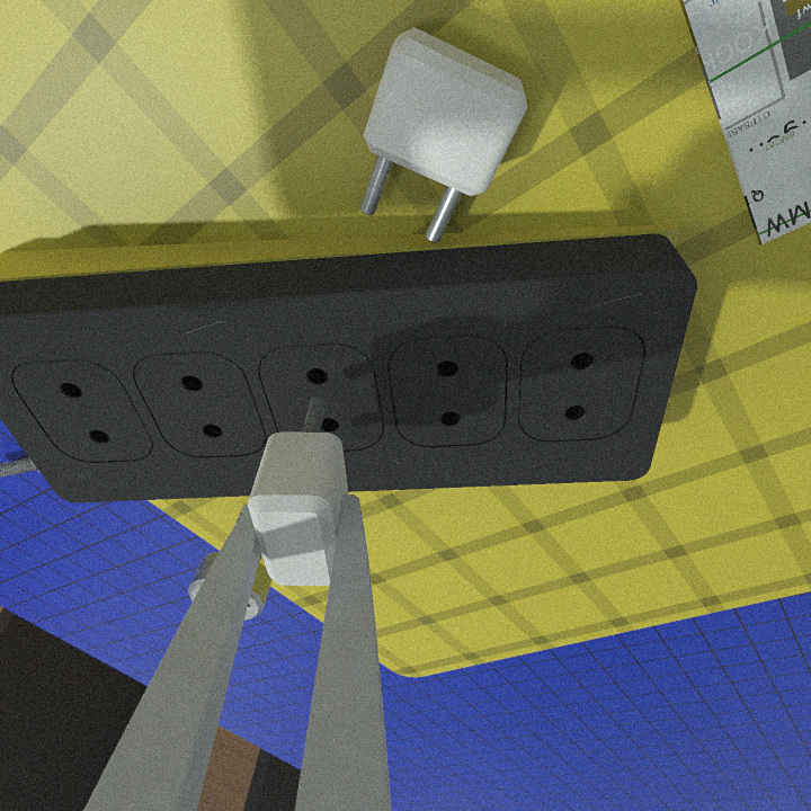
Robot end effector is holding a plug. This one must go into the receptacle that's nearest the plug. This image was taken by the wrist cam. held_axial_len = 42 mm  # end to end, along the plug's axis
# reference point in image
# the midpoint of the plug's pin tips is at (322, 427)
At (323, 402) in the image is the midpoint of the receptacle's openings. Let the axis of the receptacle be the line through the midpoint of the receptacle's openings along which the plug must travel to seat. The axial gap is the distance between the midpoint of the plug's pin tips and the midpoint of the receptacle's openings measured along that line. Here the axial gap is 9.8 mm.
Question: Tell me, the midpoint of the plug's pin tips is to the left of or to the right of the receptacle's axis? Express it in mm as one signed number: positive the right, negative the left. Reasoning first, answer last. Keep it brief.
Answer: Tip at (322, 427), receptacle at (323, 402)
Gap along the axis ≈ 9.8 mm
Pushed straight in, it lands at (327, 405)
Its miss has a component of 3.8 px to the right
Scale that way ≈ 3.4 px/mm
Offset = 3.8 / 3.4 = 1.1 mm
Final answer: 1.1

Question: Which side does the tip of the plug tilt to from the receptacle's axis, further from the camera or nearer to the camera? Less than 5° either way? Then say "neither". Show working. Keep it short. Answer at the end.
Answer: If it were straight, the plug would be seen about 44° from end-on
It's seen about 43° from end-on
Its back end leans 44 - 43 = 1° nearer to the camera, so its tip points further from the camera
Final answer: neither

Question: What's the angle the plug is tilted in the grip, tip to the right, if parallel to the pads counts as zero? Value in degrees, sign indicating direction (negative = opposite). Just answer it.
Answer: 0

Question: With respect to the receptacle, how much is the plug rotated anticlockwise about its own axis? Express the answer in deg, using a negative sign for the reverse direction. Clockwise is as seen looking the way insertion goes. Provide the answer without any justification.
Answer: -4

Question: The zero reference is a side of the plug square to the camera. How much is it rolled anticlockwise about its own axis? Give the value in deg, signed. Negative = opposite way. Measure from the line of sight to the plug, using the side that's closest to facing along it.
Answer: 16

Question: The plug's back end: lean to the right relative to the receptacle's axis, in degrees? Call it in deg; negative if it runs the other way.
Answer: -1

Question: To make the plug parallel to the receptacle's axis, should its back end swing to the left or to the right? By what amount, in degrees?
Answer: 1° right

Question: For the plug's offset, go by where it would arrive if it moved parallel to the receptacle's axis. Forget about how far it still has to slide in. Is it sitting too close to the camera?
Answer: No

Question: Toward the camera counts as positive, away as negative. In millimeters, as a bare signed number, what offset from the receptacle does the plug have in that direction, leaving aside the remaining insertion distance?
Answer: -0.8
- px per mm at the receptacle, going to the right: 3.4
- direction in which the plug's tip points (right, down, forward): [0.03, -0.64, 0.77]
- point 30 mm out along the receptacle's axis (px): (307, 478)
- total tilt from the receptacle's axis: 1°
